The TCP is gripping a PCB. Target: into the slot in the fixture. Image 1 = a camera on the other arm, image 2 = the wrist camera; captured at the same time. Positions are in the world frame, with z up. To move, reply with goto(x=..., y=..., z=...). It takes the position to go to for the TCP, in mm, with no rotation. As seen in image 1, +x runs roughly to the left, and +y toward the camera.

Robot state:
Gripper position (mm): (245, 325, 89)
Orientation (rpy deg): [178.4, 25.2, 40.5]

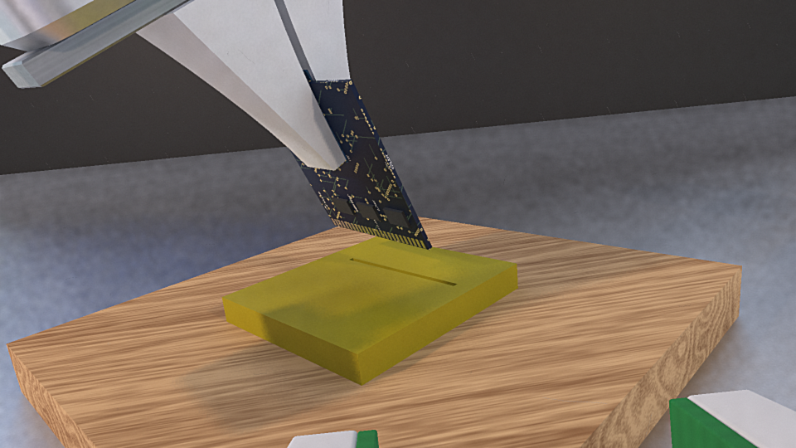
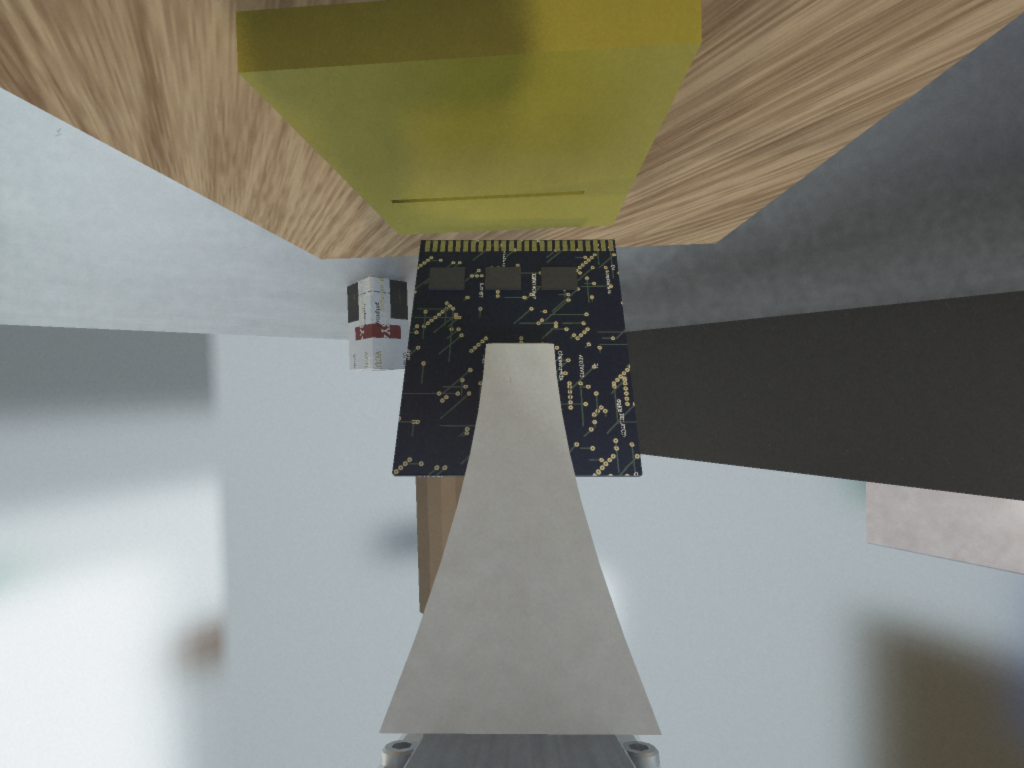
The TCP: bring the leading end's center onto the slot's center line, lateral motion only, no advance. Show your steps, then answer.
Now at (245, 325, 89)
Move by (-6, 6, 0)
x: 245 - 6 = 239
y: 325 + 6 = 331
z: 89 + 0 = 89
=> goto(x=239, y=331, z=89)
